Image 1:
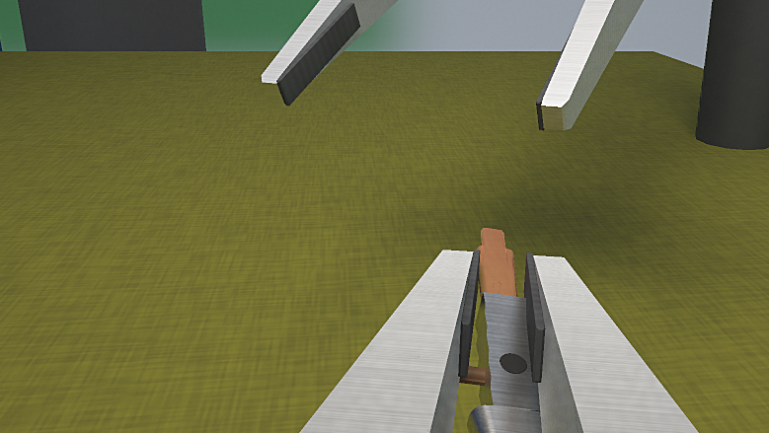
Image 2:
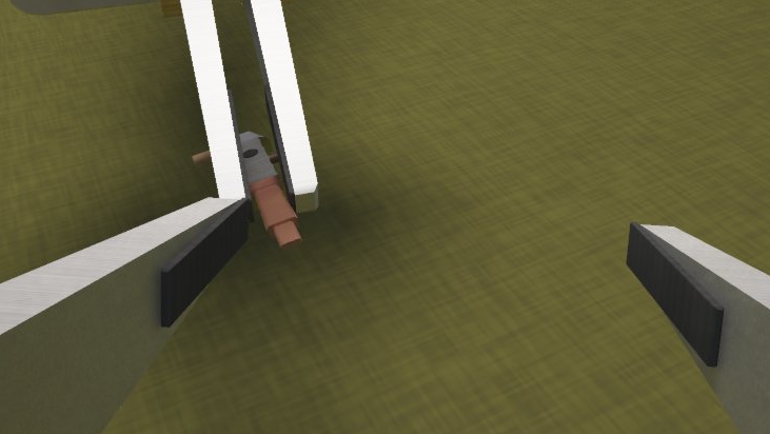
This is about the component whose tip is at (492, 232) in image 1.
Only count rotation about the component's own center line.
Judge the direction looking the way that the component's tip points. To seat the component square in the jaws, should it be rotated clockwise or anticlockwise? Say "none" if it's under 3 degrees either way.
Anticlockwise
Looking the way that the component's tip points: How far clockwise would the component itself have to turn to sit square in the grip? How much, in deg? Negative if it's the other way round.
-9
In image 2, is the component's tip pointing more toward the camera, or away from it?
Toward
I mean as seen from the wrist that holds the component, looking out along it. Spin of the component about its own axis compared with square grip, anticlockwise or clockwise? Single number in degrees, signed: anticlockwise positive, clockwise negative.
-9
